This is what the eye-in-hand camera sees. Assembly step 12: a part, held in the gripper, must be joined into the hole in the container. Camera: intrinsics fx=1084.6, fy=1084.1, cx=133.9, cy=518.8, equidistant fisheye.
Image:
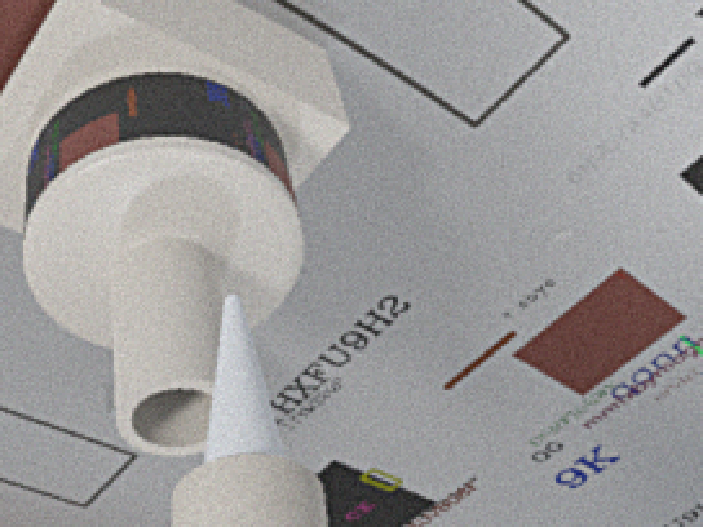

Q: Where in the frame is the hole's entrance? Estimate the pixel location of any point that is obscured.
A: [177, 418]
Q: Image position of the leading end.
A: [232, 300]
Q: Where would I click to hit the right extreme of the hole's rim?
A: [224, 413]
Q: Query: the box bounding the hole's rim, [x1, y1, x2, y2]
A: [131, 388, 224, 447]
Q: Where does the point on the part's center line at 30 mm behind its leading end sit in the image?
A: [246, 484]
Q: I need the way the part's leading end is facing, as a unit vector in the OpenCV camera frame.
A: [0.00, -0.84, 0.54]
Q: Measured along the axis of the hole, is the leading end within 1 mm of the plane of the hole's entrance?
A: No
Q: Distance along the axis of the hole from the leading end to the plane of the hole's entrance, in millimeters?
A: 4 mm
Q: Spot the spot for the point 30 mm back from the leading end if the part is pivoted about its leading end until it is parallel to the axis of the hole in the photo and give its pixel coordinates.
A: [257, 480]
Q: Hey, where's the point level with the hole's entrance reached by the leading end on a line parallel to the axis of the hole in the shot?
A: [229, 278]
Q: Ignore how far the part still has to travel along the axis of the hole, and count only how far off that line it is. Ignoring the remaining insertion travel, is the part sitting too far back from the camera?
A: No.
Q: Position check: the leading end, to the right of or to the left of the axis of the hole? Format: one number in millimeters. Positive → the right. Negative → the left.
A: 10
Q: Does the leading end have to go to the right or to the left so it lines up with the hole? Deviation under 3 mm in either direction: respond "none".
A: Left
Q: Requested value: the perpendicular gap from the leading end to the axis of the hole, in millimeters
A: 31 mm
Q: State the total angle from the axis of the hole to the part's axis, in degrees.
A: 3°
